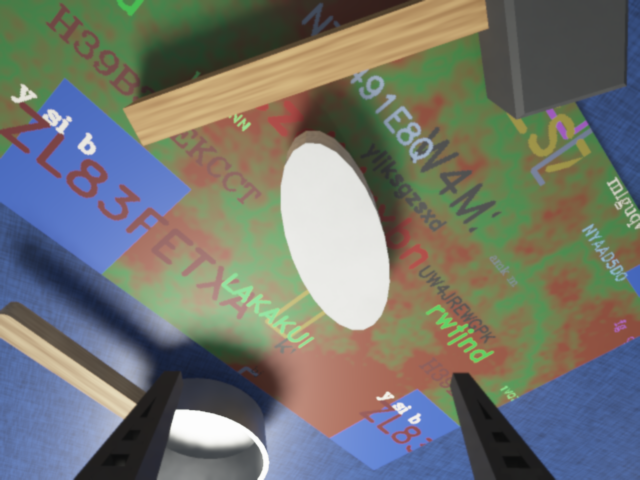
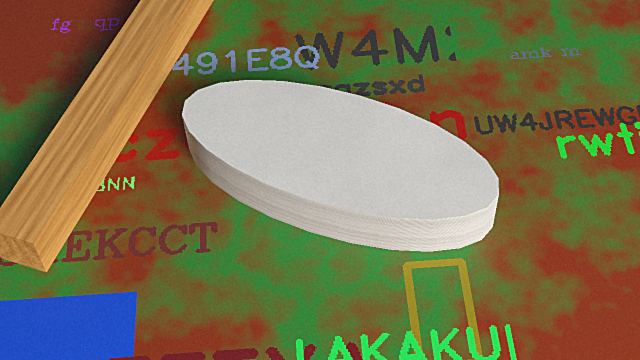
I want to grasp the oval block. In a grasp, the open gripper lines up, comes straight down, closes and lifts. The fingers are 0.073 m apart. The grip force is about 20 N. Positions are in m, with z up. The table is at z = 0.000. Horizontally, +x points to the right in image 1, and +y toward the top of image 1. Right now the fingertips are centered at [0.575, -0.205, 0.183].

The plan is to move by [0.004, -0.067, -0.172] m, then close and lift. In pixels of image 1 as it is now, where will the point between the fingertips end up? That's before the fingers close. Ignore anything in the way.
[323, 249]

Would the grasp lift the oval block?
No

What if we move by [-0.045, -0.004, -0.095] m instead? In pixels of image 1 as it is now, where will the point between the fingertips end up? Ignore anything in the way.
[220, 222]

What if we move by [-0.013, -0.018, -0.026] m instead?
[279, 355]

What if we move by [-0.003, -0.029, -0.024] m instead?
[308, 384]

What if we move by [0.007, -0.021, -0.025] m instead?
[337, 365]

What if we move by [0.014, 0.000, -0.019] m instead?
[363, 329]

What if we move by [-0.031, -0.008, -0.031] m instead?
[227, 324]

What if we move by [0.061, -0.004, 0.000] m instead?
[539, 387]
